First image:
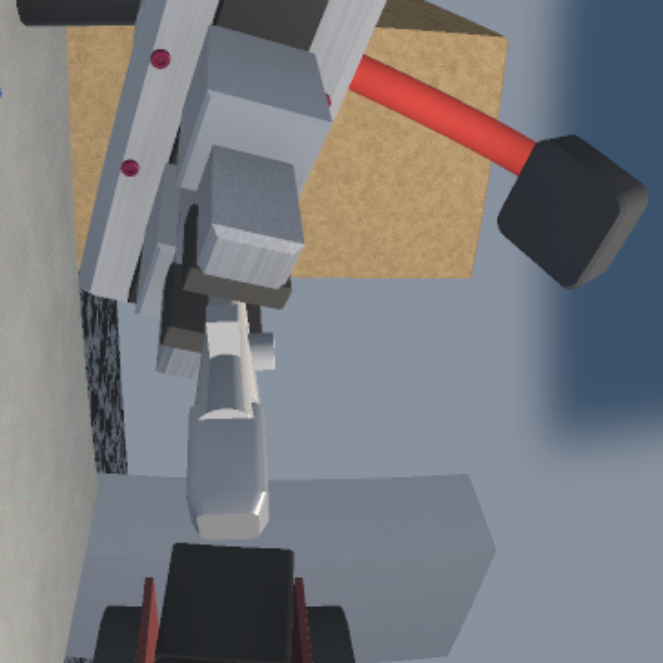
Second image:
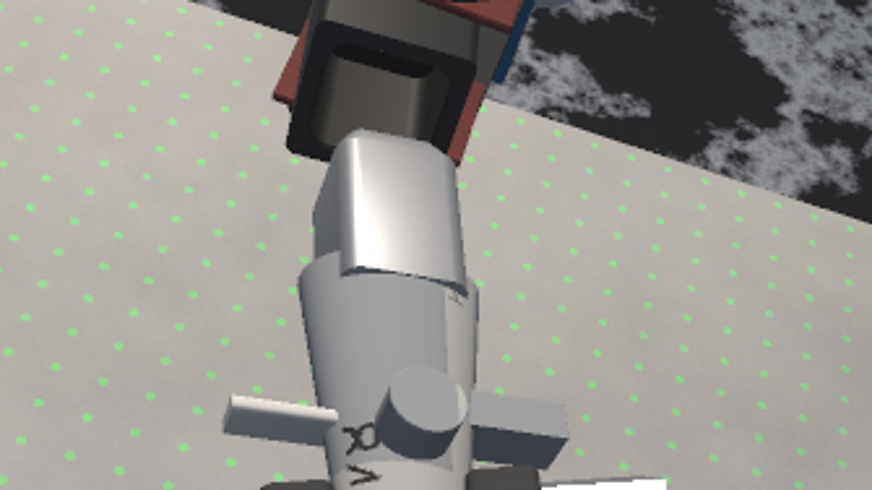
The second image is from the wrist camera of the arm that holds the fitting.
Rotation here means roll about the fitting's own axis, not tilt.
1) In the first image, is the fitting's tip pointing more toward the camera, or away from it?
toward
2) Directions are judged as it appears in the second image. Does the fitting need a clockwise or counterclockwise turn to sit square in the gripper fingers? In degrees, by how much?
20° counterclockwise
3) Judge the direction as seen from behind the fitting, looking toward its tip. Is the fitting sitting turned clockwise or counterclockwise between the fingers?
clockwise
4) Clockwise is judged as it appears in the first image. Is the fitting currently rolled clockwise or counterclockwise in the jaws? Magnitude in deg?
20° counterclockwise
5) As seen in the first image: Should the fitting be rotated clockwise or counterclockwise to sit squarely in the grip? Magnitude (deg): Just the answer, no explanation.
20° clockwise
